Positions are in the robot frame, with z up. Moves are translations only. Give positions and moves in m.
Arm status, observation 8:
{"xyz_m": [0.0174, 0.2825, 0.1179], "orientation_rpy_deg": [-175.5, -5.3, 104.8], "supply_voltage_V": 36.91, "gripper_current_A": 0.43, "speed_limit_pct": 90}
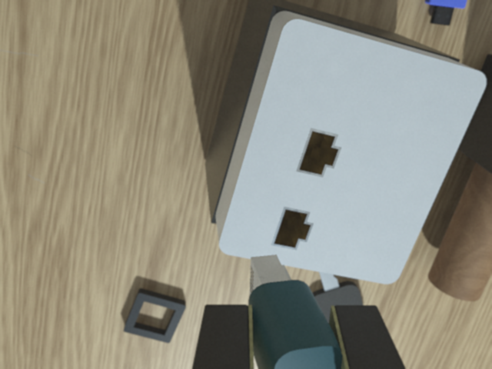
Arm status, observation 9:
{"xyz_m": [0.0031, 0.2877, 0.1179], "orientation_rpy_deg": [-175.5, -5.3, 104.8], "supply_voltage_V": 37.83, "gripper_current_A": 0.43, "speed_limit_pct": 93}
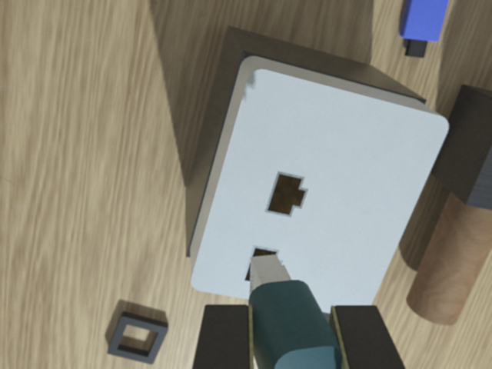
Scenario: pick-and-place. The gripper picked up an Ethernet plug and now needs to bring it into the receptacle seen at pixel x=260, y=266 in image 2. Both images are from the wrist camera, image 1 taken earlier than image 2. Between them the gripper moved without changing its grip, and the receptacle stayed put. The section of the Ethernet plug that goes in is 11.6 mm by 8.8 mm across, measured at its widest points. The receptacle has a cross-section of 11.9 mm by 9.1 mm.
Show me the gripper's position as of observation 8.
[0.0174, 0.2825, 0.1179]
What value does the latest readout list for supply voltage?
37.83 V
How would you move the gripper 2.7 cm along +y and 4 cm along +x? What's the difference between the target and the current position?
[0.0400, 0.0270, 0.0000]
